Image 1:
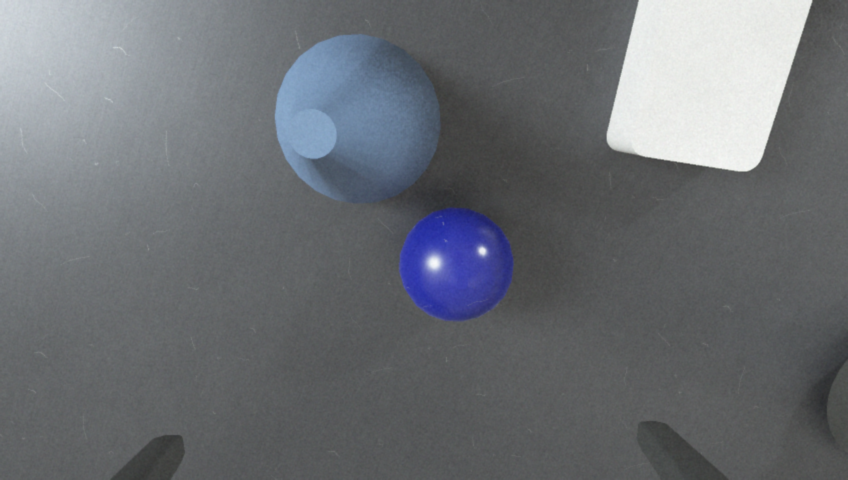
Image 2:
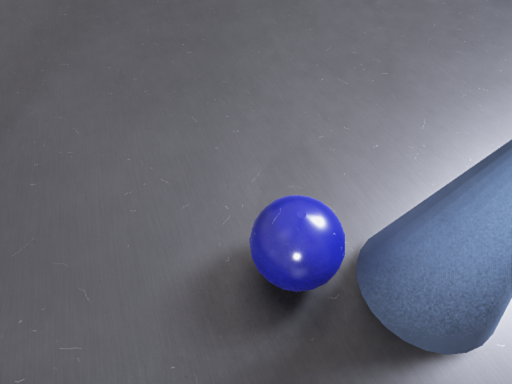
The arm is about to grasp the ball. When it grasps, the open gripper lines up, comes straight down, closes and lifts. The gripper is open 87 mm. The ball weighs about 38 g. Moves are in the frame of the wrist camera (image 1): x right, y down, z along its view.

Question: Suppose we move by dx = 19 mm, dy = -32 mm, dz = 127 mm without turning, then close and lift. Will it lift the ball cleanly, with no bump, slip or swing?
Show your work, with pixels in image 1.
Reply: Open fingertips: (364, 255) and (557, 252)
Their height above the table: 17 mm
Way in: clear.
The fingers overlap it by 32 mm from their tips.
Width at the pads: 48 mm
Once gripped, the pads press on it head-on.
Weight: about 38 g
Center of mass: (456, 264), 3 mm horizontally from the middle of where it's gripped
The pads can hold that.
Answer: Yes.

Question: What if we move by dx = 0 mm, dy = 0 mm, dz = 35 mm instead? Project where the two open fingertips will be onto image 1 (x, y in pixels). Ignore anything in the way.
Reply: (248, 389) and (579, 380)
